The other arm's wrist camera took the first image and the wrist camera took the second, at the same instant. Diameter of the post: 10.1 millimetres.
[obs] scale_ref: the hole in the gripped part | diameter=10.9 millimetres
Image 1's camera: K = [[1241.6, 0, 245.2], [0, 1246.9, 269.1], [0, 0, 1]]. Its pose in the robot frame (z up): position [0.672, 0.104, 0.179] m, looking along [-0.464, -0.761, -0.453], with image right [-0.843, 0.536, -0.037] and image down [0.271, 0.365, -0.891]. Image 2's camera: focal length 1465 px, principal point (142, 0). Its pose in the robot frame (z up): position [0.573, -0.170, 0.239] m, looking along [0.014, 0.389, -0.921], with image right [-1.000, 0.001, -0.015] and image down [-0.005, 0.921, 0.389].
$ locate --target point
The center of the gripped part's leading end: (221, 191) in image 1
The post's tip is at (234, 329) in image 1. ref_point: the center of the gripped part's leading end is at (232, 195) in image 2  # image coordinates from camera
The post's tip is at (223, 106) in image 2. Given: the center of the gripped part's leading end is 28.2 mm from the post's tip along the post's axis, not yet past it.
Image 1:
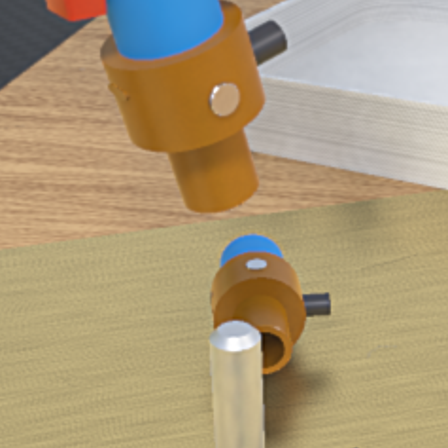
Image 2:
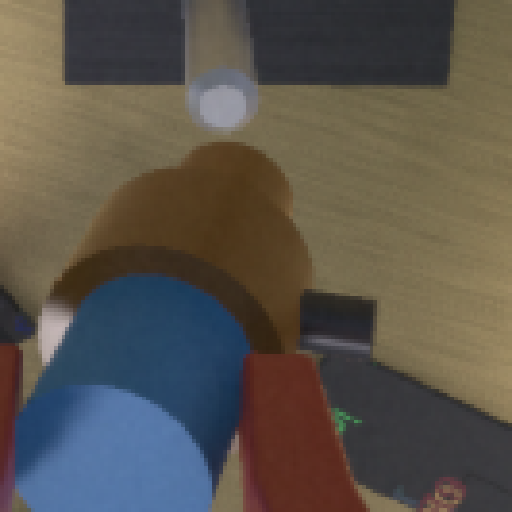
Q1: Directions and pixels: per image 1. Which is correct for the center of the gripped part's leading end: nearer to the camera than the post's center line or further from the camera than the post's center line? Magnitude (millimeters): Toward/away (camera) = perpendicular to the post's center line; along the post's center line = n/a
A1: 2.2 mm further
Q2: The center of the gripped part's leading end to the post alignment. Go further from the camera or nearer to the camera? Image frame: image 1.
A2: Nearer
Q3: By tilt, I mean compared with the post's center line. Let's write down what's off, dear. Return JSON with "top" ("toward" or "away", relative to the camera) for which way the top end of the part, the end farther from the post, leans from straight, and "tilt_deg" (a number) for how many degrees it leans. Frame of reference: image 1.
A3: {"top": "toward", "tilt_deg": 7}
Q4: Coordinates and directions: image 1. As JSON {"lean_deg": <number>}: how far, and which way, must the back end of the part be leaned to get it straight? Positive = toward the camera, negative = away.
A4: {"lean_deg": -7}
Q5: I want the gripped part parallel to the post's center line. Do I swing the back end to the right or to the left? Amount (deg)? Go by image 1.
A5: 13° right
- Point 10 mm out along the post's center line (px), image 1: (232, 283)
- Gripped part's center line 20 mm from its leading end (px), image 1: (191, 98)
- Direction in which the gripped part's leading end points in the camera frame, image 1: [0.26, 0.79, 0.55]
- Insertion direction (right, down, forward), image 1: [0.04, 0.89, 0.45]
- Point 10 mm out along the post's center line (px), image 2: (225, 141)
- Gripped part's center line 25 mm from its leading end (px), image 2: (180, 312)
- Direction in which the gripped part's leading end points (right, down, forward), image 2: [0.27, -0.37, 0.89]
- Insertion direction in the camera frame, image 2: [0.01, -0.39, 0.92]
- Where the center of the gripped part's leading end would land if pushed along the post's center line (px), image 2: (223, 90)
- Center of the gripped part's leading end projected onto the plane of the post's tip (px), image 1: (228, 324)
